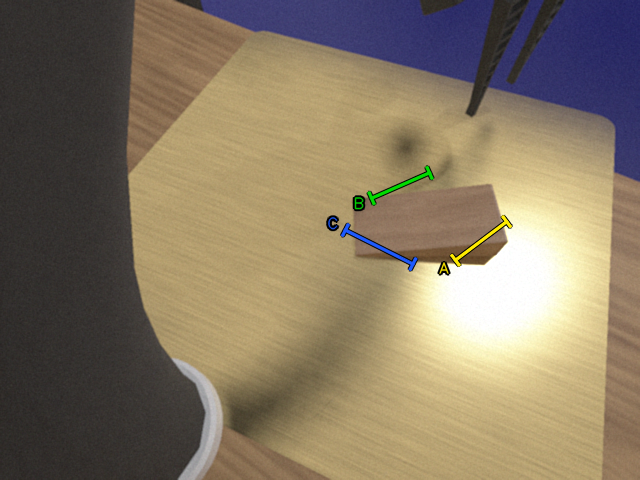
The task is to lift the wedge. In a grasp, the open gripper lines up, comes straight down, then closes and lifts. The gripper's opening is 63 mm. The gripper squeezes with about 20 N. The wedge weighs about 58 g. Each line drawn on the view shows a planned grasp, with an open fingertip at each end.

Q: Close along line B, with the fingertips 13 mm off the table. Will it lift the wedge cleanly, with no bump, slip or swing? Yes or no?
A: No
